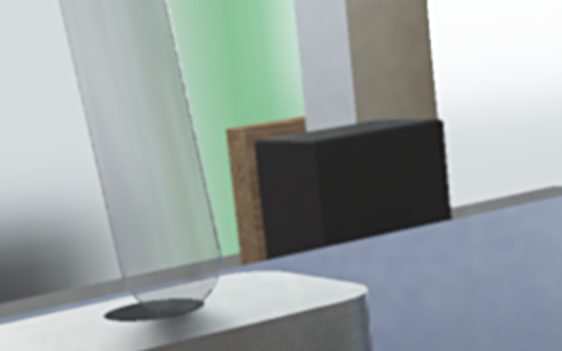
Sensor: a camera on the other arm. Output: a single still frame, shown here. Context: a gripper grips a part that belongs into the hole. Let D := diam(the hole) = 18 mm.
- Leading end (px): [181, 310]
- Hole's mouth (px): [154, 309]
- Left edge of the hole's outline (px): [103, 316]
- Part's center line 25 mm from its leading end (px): [149, 166]
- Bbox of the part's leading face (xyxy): [171, 307, 191, 312]
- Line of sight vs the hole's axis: 79°
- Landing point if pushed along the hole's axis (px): [181, 312]
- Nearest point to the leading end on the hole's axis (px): [153, 307]
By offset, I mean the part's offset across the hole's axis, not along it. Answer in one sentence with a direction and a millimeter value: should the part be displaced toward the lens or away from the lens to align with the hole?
It should be displaced 5.3 mm away from the lens.
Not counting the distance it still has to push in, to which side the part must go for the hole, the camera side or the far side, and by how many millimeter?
To the far side, 5.3 mm.
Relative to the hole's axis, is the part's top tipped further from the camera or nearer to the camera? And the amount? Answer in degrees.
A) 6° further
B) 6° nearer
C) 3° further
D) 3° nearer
C
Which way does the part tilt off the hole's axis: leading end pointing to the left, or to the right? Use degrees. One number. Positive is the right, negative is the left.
5
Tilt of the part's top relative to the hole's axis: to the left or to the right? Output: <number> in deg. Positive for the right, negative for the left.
-5
